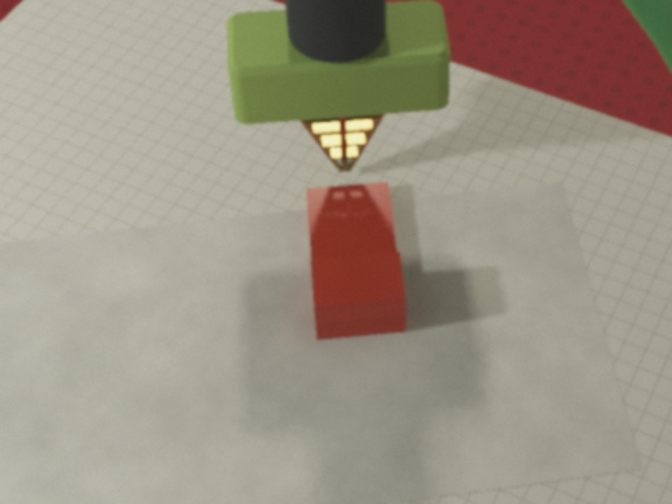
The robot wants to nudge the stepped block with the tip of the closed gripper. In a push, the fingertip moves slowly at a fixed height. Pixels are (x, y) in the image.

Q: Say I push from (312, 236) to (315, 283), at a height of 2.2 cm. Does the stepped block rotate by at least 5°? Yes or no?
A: Yes
